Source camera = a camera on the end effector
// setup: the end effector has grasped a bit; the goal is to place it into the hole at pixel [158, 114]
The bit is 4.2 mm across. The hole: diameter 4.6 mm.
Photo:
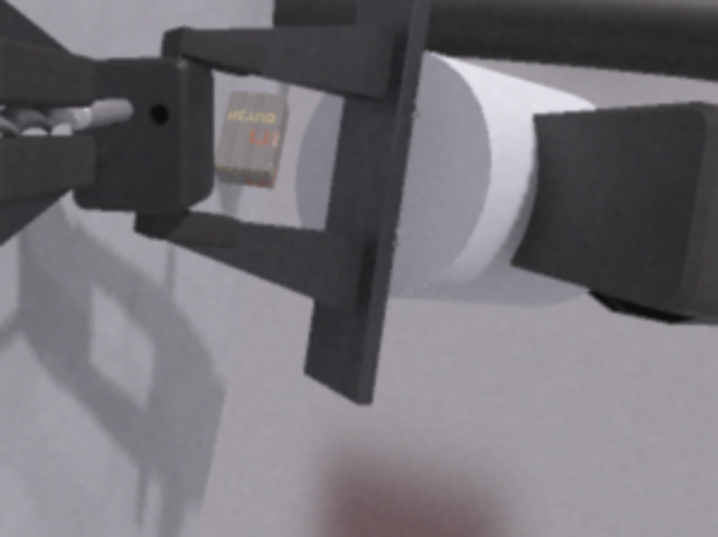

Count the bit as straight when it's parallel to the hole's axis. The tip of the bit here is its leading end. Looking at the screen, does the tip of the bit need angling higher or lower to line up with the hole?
Lower
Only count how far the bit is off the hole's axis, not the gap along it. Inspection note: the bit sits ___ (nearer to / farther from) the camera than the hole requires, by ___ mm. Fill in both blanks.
Farther from, 4 mm
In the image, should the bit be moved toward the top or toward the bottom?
Bottom
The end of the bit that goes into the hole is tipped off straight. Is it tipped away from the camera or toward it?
away
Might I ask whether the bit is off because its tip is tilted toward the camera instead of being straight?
No
